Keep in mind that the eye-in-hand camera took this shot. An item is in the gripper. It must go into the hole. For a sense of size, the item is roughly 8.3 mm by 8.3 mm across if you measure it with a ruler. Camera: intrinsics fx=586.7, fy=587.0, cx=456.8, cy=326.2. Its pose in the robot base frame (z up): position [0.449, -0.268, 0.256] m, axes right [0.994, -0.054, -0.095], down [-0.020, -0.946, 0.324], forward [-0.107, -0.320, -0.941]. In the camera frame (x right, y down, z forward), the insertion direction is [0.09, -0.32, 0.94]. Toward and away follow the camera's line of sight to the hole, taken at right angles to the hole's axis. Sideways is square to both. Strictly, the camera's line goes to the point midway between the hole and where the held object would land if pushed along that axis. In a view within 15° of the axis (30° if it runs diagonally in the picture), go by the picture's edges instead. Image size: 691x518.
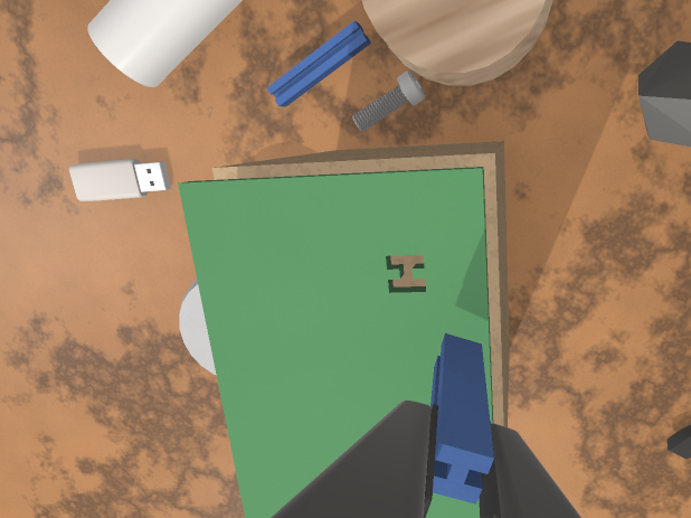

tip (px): (457, 355)
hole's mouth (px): (406, 274)
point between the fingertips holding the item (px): (457, 424)
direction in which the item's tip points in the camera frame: [0.00, -0.34, 0.94]
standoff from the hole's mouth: 9.1 mm
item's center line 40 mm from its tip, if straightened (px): (433, 452)
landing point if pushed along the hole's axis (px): (461, 341)

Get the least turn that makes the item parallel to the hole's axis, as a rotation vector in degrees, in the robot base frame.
[-1, -5, 0]

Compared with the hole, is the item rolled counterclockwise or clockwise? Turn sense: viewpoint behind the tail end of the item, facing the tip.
clockwise

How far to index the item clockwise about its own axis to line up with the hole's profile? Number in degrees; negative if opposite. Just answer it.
-21

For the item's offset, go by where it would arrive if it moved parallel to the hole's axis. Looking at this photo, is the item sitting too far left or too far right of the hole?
It's sitting too far right.

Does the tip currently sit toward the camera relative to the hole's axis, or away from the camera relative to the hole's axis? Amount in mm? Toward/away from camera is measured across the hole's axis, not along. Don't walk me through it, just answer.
away, 9.3 mm

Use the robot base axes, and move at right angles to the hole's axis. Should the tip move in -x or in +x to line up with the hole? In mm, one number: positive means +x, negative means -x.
-11.7

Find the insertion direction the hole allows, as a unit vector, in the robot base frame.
[0.00, 0.00, -1.00]

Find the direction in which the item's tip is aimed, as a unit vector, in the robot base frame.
[-0.09, 0.02, -1.00]
